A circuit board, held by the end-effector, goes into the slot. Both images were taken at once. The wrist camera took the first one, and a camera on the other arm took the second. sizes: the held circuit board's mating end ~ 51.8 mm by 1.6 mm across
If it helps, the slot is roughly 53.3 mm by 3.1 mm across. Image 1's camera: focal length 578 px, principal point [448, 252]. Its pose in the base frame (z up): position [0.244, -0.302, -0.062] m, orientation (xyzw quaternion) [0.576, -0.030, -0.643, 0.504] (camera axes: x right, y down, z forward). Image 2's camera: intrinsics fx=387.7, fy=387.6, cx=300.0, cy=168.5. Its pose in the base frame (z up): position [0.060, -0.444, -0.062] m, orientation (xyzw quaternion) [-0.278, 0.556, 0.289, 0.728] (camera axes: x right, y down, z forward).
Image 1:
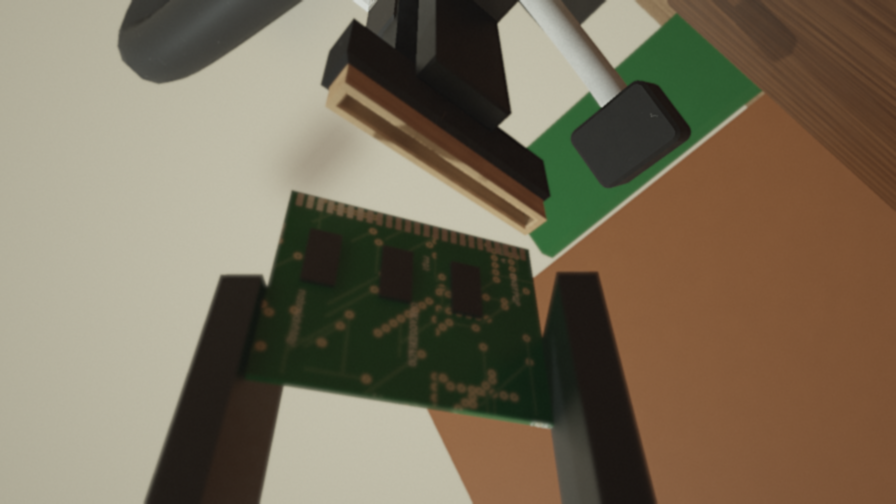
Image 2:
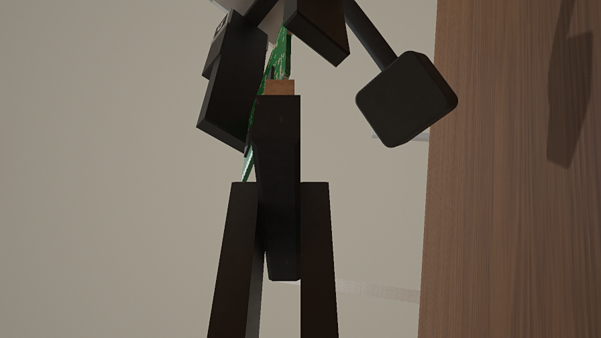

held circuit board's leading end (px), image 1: [415, 223]
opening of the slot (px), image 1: [446, 168]
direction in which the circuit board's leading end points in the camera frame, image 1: [-0.02, -0.74, 0.68]
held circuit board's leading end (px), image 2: [261, 138]
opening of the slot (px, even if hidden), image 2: [283, 161]
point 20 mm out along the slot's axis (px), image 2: [285, 118]
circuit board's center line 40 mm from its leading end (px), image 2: [268, 69]
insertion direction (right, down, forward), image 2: [0.00, 0.73, -0.68]
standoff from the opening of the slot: 12.6 mm
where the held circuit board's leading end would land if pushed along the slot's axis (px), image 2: [259, 166]
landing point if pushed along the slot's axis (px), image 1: [417, 183]
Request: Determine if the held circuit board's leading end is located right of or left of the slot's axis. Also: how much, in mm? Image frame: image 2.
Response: left, 7.2 mm
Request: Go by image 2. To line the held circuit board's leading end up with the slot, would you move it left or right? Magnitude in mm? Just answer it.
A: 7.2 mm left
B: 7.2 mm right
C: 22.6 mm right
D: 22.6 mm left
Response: B
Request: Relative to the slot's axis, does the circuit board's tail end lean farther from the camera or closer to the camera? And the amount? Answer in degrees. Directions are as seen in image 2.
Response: closer, 0.2°
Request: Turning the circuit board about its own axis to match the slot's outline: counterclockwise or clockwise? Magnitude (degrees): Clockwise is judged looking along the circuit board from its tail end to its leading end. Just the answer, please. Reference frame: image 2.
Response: clockwise, 20.3°
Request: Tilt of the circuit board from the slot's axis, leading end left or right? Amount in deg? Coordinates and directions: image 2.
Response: right, 0.3°
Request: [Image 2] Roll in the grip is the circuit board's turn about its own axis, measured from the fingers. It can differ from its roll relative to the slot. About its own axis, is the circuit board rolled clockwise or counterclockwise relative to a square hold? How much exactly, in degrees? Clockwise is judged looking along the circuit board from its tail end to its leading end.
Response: clockwise, 20.0°
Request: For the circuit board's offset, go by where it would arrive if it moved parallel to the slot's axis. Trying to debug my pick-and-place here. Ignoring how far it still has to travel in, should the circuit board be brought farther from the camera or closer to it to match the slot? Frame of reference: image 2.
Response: Closer
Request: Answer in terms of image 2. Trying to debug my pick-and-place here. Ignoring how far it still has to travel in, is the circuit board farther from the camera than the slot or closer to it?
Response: Farther
